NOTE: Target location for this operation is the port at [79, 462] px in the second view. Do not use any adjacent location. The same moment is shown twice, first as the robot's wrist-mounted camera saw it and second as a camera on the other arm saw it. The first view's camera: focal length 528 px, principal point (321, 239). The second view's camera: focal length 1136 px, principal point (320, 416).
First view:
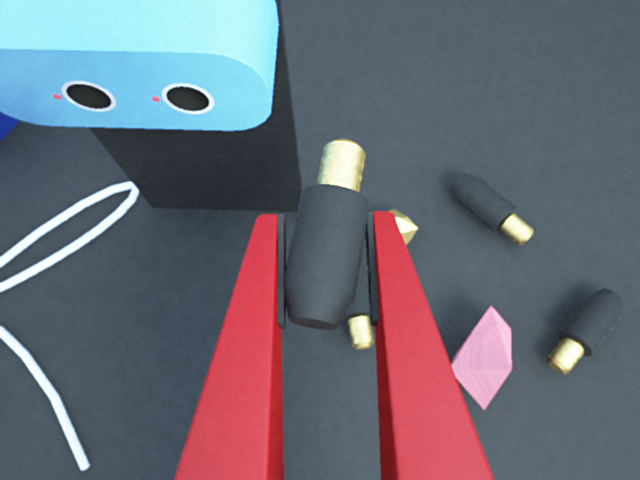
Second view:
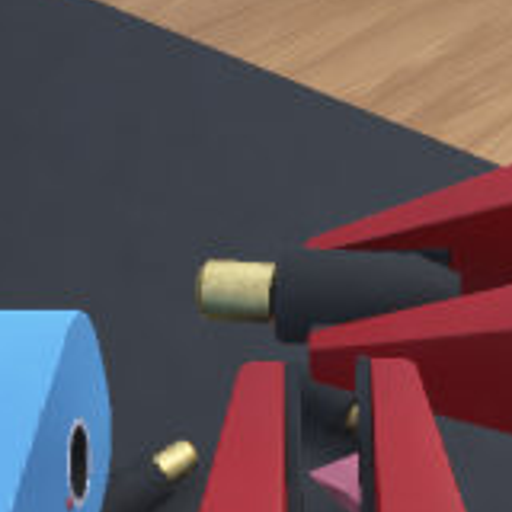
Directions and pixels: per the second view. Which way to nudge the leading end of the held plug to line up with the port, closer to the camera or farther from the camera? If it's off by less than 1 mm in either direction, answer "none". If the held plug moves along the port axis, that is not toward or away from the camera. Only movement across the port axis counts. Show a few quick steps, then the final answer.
The second view: tip at (200, 289), port at (79, 462)
The first view: tip at (345, 147), port at (188, 99)
Let g be the gap along the axis, d the offset away from the second view's camera, and s the offset downward in the second view
s ≈ -26.3 mm
In the second view it looks 19.6 mm out along the axis: 0.97 g + 0.25 d + 0.02 s = 19.6
In the first view it looks 36.8 mm across the axis (right is positive): 0.93 d - 0.36 s = 36.8
Solving: g = 13.2 mm, d = 29.4 mm
Final answer: Closer

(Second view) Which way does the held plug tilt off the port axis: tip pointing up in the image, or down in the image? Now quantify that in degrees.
Up, 5°

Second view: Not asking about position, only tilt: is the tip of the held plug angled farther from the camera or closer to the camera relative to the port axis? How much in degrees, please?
Farther, 6°

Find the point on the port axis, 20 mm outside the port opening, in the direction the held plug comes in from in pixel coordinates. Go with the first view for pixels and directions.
(177, 170)

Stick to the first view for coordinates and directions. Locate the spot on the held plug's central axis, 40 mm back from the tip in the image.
(314, 311)

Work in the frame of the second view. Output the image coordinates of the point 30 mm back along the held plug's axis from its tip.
(380, 301)

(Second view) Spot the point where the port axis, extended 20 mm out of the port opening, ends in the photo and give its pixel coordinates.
(219, 461)

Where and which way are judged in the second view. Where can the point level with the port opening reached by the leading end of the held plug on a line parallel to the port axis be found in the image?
(122, 289)

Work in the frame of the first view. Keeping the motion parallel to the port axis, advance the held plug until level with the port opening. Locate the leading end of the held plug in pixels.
(346, 99)

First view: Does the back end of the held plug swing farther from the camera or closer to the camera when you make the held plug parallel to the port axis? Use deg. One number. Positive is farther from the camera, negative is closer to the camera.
-1
